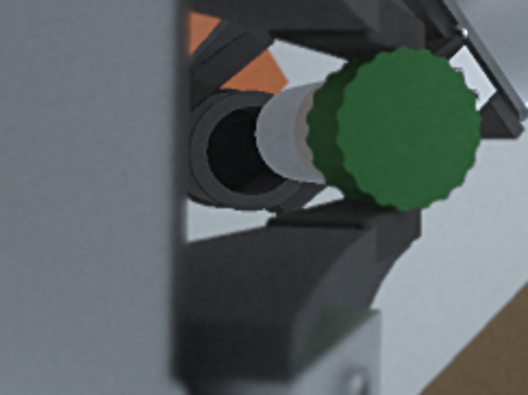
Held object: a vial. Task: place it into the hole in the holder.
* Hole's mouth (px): (254, 150)
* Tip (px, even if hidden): (302, 133)
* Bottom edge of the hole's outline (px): (250, 195)
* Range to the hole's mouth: 15.7 cm
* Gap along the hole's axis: 21.6 mm
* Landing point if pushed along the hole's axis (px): (267, 132)

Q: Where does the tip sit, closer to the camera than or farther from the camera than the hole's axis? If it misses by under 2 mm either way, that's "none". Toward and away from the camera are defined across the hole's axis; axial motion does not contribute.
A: Farther

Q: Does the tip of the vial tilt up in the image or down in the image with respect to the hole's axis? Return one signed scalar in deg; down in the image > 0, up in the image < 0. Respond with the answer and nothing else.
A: +1.4

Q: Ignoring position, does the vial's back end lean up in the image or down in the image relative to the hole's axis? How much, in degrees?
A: 1.4 deg up

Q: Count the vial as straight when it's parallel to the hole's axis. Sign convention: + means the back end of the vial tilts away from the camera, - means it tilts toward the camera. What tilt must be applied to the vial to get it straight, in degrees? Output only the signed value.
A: +1.5

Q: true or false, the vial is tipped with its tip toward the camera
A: false
